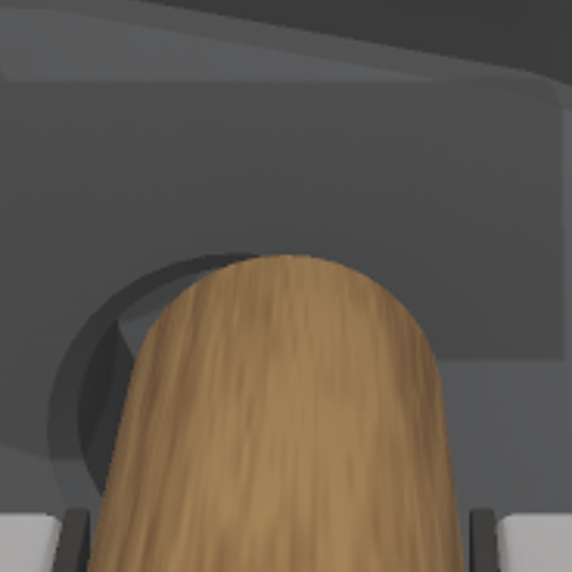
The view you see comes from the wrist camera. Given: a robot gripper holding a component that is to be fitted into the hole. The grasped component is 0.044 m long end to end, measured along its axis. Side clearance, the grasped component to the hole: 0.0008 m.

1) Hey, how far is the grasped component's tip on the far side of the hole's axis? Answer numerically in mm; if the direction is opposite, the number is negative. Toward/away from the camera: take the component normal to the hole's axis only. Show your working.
Tip at (286, 393), hole at (240, 434)
Gap along the axis ≈ 0.8 mm
Pushed straight in, it lands at (286, 387)
Its miss has a component of 50.3 px closer to the camera
Scale that way ≈ 15.14 px/mm
Offset = 50.3 / 15.14 = 3.3 mm
Answer: -3.3

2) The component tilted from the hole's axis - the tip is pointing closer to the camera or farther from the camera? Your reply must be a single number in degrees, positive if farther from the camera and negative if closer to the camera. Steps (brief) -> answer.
If it were straight, the component would be seen about 27° from end-on
It's seen about 22° from end-on
Its back end leans 27 - 22 = 5° closer to the camera, so its tip points farther from the camera
Answer: +5
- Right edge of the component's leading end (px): (407, 404)
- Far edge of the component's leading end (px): (274, 508)
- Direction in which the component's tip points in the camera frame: [-0.02, -0.14, 0.99]
